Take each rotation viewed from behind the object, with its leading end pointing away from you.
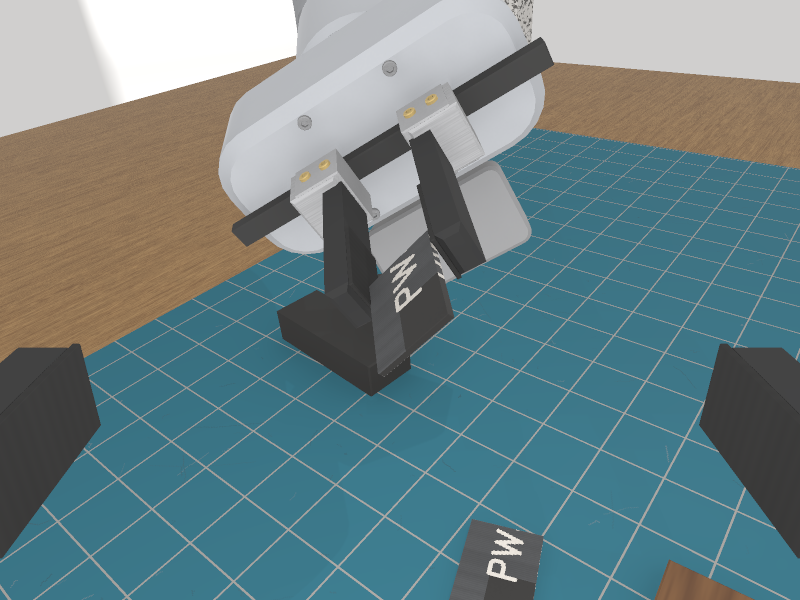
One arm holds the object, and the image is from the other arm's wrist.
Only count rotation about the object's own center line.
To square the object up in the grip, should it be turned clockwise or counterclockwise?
counterclockwise
